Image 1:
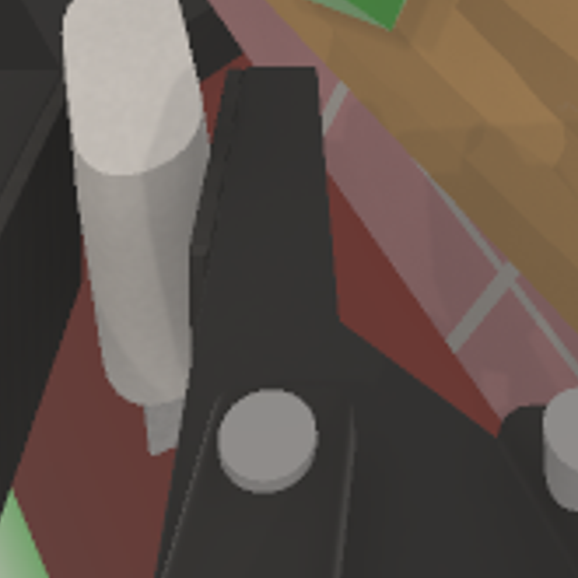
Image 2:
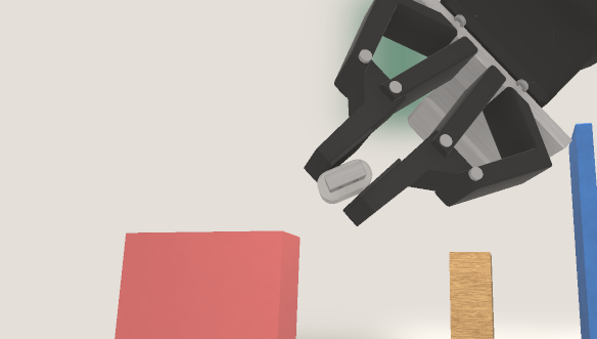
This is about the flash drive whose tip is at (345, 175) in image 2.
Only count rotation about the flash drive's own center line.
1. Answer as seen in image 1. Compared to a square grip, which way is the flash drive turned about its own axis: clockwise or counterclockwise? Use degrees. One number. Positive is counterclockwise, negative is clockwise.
19.4
